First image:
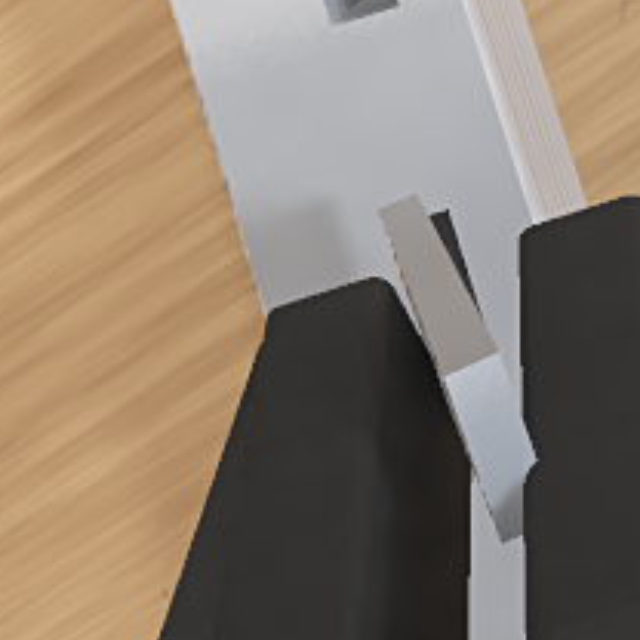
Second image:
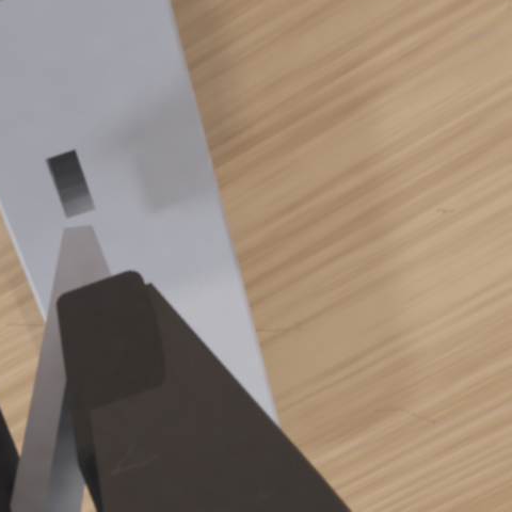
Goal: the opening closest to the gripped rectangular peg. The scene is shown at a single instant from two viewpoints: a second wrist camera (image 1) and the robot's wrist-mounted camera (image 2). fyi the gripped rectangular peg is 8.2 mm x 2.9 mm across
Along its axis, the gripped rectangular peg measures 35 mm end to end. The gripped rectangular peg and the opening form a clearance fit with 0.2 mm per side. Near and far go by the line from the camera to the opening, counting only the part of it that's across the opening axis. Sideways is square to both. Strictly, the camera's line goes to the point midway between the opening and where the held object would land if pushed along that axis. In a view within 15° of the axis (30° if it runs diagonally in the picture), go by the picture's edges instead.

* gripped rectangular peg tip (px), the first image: (417, 258)
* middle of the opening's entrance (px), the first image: (445, 272)
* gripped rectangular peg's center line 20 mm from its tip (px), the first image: (457, 350)
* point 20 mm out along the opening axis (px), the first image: (385, 399)
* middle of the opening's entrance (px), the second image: (70, 184)
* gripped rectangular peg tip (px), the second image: (89, 254)
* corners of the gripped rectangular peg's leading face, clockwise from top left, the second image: (63, 227), (91, 224), (114, 281), (86, 283)
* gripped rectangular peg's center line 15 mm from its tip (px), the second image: (69, 374)
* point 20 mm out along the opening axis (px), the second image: (114, 320)
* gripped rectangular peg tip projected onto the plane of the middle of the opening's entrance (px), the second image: (75, 210)
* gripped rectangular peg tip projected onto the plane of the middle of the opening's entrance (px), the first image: (436, 222)
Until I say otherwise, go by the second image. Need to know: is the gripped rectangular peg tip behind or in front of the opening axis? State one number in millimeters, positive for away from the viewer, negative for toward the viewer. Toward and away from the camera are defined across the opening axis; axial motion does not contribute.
3.6
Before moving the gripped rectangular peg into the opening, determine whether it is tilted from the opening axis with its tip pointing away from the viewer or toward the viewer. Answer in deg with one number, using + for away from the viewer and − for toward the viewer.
-1
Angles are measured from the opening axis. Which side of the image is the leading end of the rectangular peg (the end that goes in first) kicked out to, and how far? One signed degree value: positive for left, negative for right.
-20°
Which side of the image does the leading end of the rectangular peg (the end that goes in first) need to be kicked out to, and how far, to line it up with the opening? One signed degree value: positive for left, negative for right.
20°
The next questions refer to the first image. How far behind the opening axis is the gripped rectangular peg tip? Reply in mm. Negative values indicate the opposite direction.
-2.9
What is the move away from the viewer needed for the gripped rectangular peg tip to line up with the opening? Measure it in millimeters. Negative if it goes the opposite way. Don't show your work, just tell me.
2.9
